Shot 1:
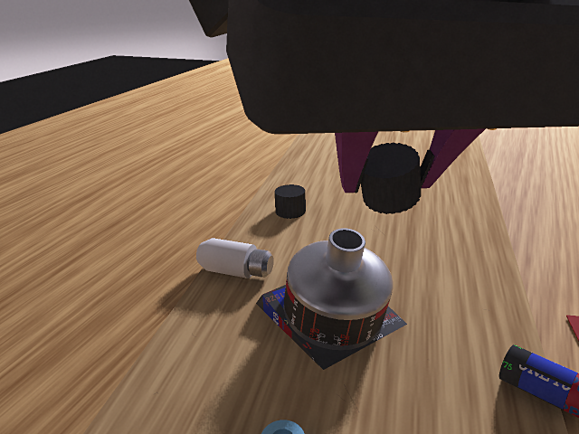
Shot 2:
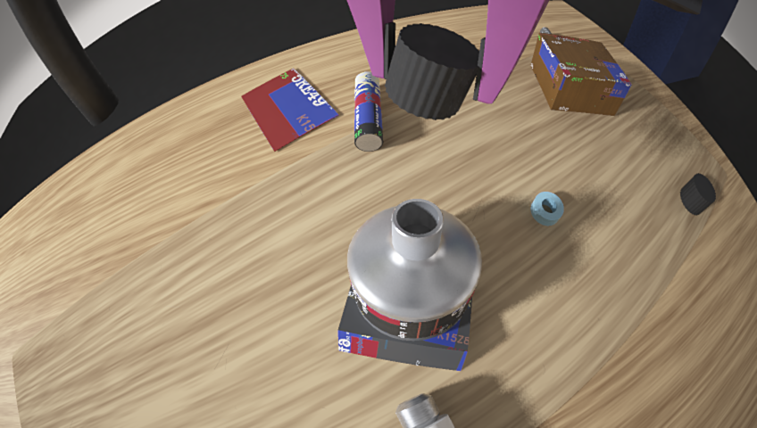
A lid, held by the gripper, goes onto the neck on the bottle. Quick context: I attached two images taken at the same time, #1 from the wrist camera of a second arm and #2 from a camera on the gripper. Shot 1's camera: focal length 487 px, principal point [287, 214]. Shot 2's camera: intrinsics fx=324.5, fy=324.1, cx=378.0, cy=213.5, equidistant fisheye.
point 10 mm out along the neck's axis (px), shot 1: [350, 224]
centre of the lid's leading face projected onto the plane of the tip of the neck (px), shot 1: [375, 260]
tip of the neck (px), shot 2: [417, 217]
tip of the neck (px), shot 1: [347, 239]

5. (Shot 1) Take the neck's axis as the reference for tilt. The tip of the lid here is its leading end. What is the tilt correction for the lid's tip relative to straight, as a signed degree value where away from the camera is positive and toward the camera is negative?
-8°

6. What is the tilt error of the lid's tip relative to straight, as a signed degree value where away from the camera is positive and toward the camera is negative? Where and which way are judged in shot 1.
+8°
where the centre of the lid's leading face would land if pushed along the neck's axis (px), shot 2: [419, 179]
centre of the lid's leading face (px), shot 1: [391, 194]
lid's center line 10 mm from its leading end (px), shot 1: [389, 177]
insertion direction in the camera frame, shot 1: [-0.08, 0.80, 0.60]
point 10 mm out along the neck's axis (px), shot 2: [418, 198]

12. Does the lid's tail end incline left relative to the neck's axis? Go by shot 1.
yes

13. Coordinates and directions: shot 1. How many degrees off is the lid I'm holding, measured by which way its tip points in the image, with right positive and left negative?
15°
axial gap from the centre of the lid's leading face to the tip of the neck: 39.6 mm
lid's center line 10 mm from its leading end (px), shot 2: [432, 69]

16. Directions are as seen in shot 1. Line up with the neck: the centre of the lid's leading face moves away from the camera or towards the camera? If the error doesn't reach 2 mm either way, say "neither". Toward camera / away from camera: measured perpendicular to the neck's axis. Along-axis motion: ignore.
away
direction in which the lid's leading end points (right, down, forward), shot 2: [-0.20, 0.50, 0.84]
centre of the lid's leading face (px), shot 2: [423, 93]

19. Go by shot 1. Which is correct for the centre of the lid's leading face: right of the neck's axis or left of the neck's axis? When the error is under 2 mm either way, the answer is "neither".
right

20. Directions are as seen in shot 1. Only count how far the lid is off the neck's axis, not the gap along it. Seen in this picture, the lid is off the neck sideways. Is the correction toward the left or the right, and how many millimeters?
Toward the left, 15.9 mm

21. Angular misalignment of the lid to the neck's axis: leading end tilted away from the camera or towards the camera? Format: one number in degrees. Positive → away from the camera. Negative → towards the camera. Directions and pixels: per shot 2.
8

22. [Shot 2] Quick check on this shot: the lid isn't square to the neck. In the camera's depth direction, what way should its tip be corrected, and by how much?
Toward the camera, 8°

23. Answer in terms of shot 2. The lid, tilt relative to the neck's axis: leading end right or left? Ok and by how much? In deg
15° left
